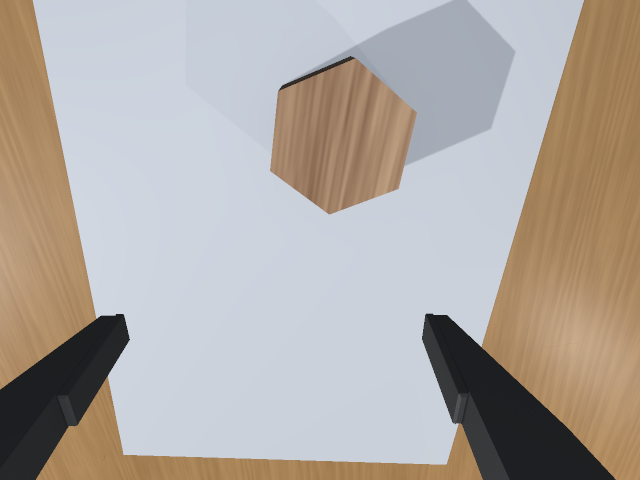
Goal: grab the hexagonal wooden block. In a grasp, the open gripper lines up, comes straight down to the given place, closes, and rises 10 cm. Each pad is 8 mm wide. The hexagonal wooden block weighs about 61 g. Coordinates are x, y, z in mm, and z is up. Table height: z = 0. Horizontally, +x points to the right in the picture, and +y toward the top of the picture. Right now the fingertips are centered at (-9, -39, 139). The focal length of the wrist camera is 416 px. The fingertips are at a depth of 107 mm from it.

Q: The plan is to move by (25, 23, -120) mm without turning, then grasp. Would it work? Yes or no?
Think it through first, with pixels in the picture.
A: Open fingertips: (267, 137) and (420, 138)
Their height above the table: 18 mm
Way in: clear.
The fingers overlap it by 10 mm from their tips.
Width at the pads: 65 mm
Once gripped, the pads press on it about 5° from head-on.
Weight: about 61 g
Center of mass: (339, 136), 1 mm horizontally from the middle of where it's gripped
The pads can hold that.
Answer: Yes

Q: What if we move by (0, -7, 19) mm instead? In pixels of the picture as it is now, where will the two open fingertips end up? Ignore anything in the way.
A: (100, 403) and (439, 402)

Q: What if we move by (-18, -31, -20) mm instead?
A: (116, 365) and (346, 364)
